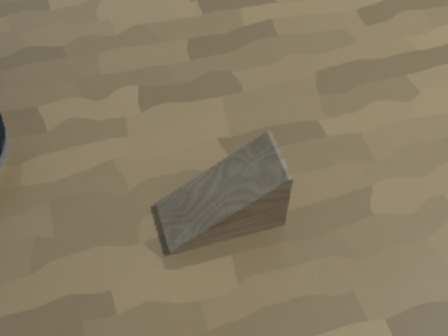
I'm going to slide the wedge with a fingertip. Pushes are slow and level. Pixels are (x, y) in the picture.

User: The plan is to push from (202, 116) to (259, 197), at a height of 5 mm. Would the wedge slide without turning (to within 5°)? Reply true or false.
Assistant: false
